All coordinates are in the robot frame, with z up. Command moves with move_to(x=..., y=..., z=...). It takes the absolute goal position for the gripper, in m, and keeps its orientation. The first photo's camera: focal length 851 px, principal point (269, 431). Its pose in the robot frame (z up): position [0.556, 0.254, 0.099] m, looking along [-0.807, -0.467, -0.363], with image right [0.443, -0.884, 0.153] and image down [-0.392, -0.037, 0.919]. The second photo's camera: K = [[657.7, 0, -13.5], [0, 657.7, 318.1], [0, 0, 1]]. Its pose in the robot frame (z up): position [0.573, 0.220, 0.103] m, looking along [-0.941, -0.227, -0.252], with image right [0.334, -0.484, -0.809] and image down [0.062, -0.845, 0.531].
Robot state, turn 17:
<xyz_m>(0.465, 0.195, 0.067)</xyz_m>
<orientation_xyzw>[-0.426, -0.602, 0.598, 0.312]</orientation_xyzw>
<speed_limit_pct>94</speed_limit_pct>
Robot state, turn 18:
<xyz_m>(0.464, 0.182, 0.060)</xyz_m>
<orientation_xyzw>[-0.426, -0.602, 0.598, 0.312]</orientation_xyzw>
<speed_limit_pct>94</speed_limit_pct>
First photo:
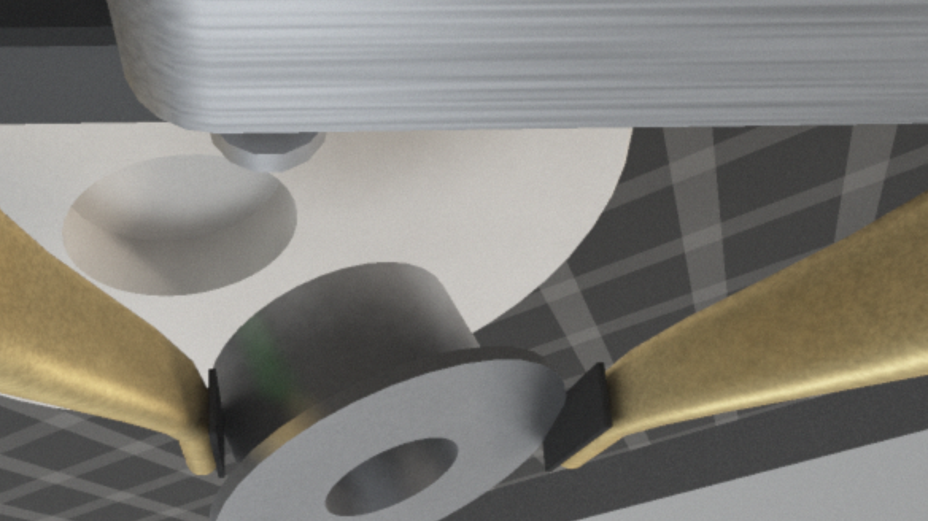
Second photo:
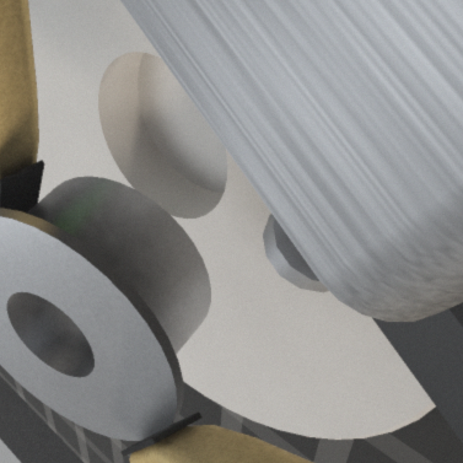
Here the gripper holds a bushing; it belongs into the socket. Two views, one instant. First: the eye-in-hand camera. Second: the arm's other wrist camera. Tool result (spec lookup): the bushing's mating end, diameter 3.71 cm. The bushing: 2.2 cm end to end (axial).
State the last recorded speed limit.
94%

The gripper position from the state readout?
(0.464, 0.182, 0.060)

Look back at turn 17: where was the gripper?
(0.465, 0.195, 0.067)
